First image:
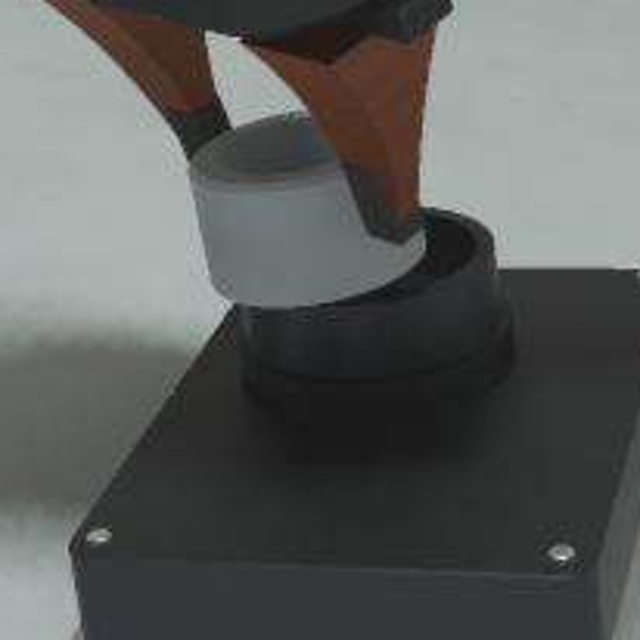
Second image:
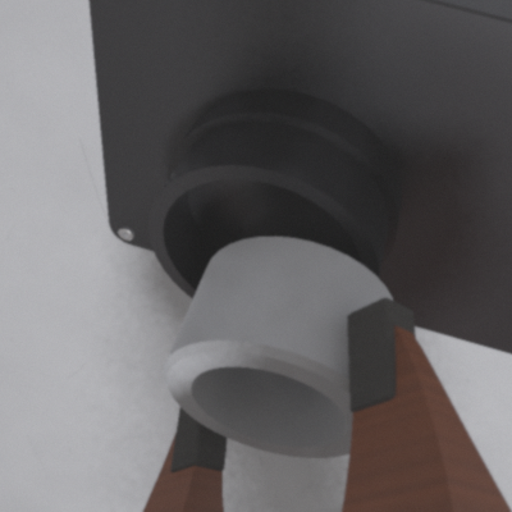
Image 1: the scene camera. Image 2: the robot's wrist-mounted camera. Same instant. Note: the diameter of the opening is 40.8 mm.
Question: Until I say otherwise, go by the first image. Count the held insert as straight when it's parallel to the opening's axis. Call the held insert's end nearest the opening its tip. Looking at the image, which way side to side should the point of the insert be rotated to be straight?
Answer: Left
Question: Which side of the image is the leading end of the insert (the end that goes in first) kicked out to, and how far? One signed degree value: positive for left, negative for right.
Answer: -4°
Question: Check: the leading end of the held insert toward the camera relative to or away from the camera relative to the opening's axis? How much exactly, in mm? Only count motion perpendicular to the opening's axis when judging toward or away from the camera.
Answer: 7.2 mm toward
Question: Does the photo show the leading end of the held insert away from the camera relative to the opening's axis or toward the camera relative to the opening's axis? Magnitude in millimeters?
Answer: 7.2 mm toward
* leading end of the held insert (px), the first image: (318, 260)
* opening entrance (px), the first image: (366, 253)
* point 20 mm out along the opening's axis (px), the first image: (355, 150)
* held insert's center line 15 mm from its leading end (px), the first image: (303, 183)
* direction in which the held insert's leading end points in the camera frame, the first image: [0.17, 0.93, 0.34]
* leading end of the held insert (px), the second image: (298, 301)
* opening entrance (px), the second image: (260, 259)
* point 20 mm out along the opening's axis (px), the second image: (227, 344)
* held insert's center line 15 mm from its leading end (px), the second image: (279, 370)
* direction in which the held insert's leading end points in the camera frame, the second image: [0.21, -0.66, 0.72]
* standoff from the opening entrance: 2.5 mm
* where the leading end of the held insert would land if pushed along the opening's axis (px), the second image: (301, 292)
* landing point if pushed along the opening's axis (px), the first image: (319, 273)
